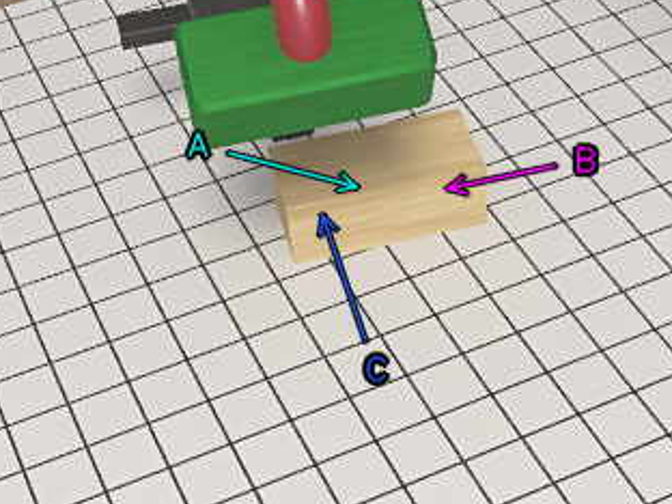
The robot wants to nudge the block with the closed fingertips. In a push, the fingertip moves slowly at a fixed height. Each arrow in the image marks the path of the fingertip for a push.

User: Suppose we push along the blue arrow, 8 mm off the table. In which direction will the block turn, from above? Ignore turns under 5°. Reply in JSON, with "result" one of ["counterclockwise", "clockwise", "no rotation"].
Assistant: {"result": "clockwise"}
